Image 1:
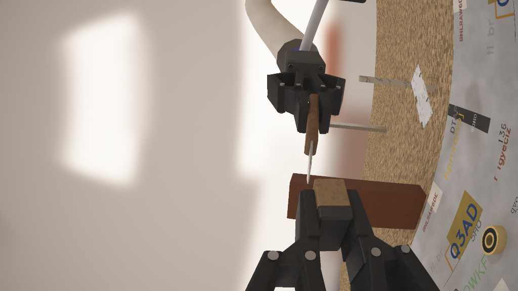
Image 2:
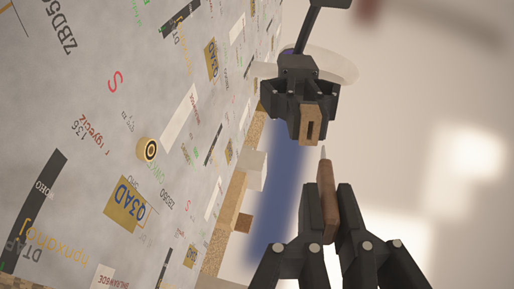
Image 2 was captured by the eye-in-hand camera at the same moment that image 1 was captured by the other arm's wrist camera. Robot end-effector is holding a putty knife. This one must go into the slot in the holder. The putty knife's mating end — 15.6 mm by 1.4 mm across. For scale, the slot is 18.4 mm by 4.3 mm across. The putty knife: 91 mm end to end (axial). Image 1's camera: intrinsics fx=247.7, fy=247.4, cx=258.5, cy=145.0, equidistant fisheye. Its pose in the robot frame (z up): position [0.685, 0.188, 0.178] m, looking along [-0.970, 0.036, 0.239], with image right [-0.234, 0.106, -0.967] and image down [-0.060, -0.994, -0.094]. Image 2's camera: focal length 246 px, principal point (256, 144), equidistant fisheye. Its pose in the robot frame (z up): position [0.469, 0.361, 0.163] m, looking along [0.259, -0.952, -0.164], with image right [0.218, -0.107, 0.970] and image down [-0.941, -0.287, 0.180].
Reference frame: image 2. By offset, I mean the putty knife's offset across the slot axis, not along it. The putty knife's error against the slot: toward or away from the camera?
Away
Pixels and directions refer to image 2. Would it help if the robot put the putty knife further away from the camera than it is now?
No
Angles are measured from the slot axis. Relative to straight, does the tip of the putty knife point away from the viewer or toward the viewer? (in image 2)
away
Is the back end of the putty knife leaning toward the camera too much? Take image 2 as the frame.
Yes
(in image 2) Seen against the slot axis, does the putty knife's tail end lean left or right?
Left
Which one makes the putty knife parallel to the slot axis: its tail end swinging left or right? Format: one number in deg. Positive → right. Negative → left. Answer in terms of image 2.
+4
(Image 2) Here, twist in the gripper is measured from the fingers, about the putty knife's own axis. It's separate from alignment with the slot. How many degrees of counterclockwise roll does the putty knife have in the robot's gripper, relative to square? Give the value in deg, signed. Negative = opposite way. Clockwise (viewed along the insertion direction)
-1
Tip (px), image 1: (308, 181)
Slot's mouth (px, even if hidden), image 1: (324, 198)
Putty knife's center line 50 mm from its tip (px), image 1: (311, 130)
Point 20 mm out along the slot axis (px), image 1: (321, 175)
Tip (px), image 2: (321, 149)
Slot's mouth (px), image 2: (310, 131)
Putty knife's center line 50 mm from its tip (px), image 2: (325, 186)
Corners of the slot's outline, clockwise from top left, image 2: (308, 121), (313, 121), (311, 140), (306, 140)
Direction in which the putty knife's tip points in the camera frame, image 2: [0.19, -0.44, 0.88]
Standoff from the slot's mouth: 19.0 mm
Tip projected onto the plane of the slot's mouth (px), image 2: (318, 135)
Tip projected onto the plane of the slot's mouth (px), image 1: (310, 203)
